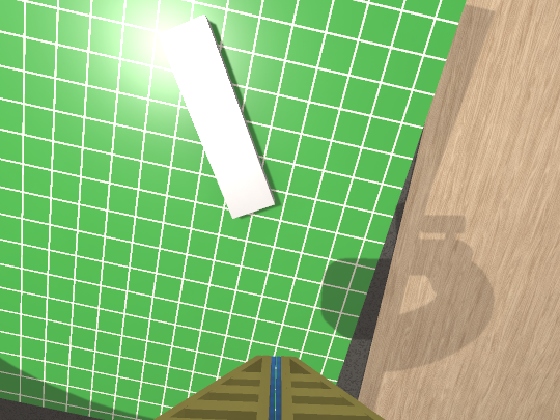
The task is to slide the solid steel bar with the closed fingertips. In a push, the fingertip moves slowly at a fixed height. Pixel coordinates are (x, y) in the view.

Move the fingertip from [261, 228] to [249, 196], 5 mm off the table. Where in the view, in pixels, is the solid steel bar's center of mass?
[221, 124]

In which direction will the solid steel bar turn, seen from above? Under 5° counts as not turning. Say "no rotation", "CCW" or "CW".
no rotation
